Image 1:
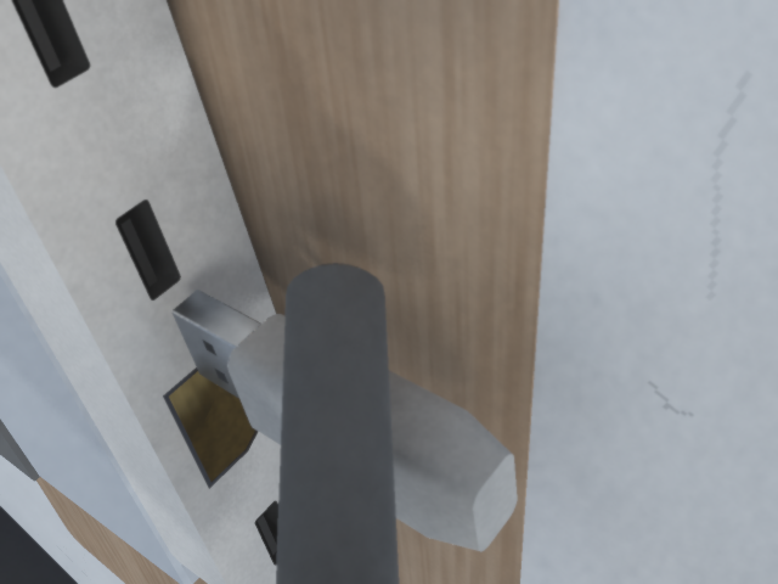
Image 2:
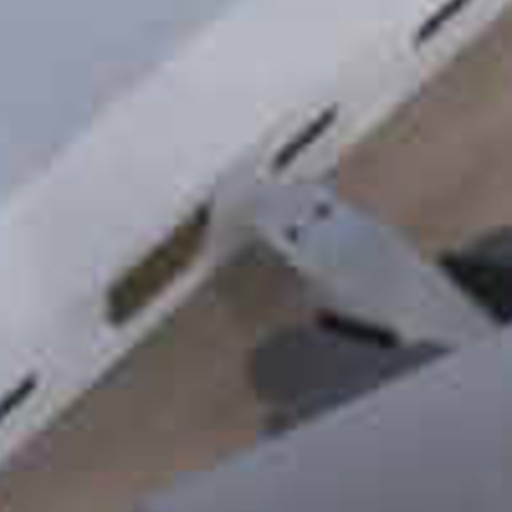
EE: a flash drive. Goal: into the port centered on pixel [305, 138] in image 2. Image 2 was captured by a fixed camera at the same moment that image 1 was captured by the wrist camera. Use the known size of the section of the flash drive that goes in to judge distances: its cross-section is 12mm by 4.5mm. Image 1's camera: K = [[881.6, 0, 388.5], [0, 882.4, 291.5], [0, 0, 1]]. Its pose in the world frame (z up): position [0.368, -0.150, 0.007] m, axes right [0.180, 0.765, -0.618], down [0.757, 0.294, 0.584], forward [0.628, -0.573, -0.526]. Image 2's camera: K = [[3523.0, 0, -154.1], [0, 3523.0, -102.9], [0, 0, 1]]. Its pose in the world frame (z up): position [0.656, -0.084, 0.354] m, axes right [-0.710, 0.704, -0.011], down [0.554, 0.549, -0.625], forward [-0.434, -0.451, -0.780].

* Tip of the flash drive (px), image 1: (198, 332)
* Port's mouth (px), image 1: (149, 251)
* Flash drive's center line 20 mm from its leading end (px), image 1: (313, 398)
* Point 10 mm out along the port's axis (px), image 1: (202, 274)
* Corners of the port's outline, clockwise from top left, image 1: (113, 220), (147, 197), (182, 278), (151, 302)
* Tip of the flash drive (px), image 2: (276, 204)
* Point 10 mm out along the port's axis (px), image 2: (362, 182)
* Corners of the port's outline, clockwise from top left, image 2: (275, 155), (337, 100), (333, 122), (272, 176)
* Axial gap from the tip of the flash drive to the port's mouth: 4 mm
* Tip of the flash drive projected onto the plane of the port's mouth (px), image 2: (250, 184)
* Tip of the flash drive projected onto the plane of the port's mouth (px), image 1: (176, 321)
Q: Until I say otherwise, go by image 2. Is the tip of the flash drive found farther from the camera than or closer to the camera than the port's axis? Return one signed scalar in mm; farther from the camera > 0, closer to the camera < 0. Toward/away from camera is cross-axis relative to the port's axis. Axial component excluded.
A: -6
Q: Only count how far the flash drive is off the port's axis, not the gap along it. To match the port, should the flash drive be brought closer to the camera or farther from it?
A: Farther
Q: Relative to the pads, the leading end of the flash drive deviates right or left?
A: Left
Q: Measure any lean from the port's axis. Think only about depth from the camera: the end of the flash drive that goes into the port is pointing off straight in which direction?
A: Away from the camera
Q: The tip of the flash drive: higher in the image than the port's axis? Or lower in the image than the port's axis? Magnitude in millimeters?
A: 9 mm lower
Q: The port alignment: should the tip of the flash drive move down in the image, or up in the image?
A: Up
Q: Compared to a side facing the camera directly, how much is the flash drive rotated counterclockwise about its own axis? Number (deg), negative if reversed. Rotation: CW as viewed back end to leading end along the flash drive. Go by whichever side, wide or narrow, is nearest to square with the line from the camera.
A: -26
